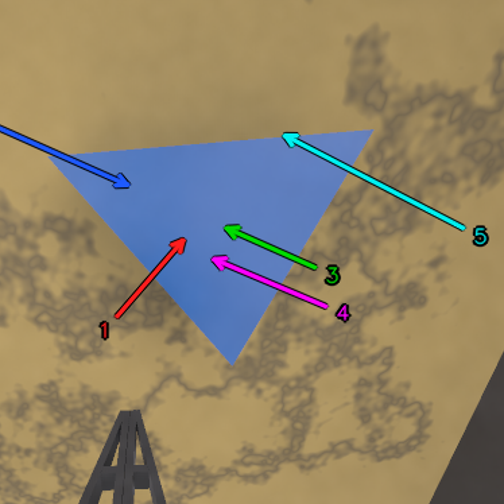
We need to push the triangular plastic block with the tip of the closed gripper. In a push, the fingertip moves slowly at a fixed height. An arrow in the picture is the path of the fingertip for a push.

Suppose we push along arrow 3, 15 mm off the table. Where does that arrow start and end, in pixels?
From (315, 267) to (226, 228)

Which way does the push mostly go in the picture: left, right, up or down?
left

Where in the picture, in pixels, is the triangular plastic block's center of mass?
(206, 220)

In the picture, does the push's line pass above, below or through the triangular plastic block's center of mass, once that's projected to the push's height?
Through it

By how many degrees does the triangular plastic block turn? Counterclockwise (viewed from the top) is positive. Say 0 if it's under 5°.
0
